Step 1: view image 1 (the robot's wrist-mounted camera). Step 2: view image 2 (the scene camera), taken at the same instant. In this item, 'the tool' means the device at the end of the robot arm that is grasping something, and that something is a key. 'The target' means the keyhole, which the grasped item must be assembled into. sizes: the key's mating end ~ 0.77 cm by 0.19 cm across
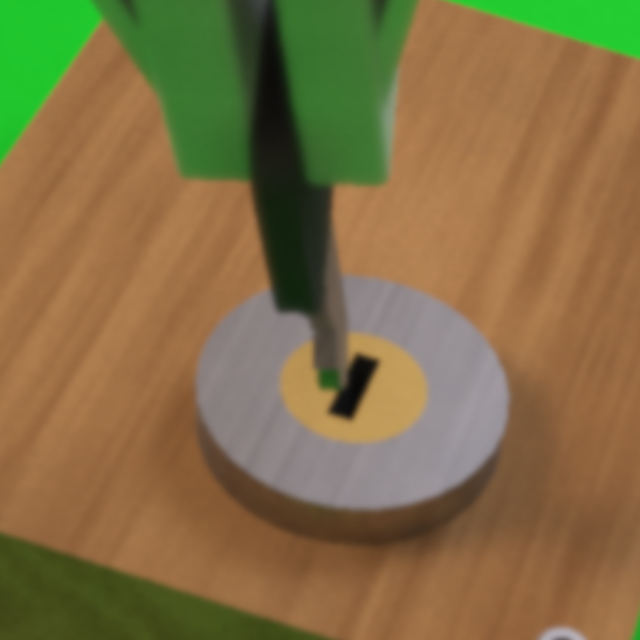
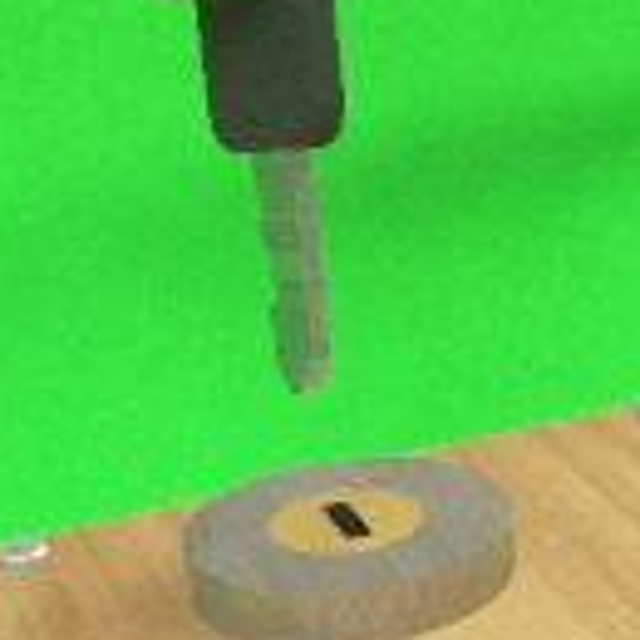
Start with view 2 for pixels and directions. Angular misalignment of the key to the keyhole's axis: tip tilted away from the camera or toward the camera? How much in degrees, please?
toward, 14°

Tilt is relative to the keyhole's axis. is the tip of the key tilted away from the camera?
no

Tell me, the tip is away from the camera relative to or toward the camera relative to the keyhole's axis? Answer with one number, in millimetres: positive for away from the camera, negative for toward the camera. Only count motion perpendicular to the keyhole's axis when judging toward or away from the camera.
7.5

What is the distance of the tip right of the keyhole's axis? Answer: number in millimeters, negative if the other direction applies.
-2.3

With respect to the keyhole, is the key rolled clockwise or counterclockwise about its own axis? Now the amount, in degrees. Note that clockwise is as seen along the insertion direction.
counterclockwise, 14°
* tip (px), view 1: [335, 373]
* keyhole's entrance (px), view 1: [354, 386]
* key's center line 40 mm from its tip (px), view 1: [283, 55]
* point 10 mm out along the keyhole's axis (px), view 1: [361, 309]
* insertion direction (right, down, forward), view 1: [-0.14, 0.56, 0.82]
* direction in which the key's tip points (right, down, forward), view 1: [0.00, 0.38, 0.92]
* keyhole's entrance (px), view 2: [346, 520]
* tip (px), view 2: [305, 391]
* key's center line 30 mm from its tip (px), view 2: [267, 47]
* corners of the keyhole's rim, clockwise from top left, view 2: [319, 507], [345, 501], [375, 534], [347, 540]
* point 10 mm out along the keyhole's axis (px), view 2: [334, 414]
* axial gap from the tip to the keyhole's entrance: 9.7 mm
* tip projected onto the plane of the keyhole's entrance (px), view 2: [317, 490]
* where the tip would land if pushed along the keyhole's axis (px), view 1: [329, 446]

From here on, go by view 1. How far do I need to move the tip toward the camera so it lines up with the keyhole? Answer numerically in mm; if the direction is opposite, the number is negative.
-7.6

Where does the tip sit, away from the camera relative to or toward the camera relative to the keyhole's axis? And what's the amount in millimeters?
toward, 7.6 mm
